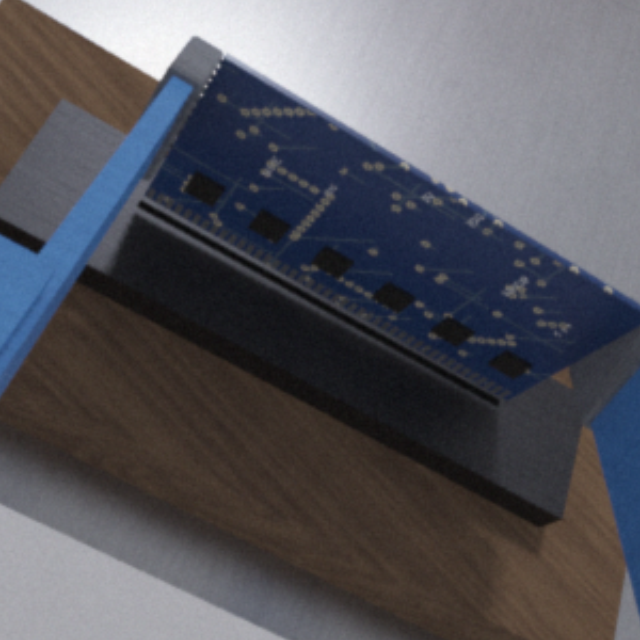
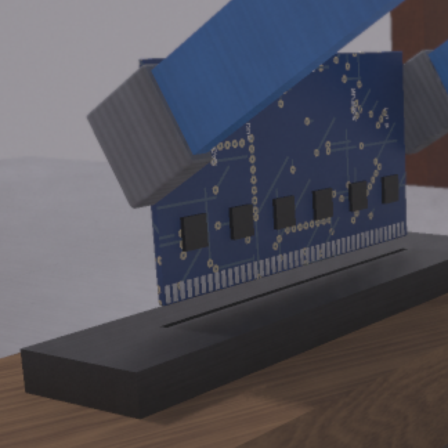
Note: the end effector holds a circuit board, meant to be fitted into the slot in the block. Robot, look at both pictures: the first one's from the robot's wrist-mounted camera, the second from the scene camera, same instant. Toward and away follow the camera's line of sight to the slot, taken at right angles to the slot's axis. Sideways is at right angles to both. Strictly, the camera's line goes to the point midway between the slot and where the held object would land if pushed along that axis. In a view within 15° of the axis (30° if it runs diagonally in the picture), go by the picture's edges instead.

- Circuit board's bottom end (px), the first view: (334, 300)
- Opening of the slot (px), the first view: (326, 307)
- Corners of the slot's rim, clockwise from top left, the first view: (148, 203), (493, 396), (491, 404), (144, 211)
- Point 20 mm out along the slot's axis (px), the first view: (367, 268)
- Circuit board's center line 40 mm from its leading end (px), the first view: (429, 212)
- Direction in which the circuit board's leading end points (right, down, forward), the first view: [-0.45, 0.43, 0.78]
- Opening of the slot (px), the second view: (302, 282)
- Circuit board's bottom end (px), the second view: (300, 265)
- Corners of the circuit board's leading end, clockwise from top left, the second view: (166, 303), (397, 236), (402, 237), (172, 304)
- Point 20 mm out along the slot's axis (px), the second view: (297, 196)
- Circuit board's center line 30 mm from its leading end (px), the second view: (294, 134)
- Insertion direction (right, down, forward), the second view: [0.01, 0.97, 0.25]
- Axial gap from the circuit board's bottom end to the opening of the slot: 3.9 mm
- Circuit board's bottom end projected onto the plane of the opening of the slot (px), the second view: (301, 282)
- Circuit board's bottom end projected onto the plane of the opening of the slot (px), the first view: (326, 307)
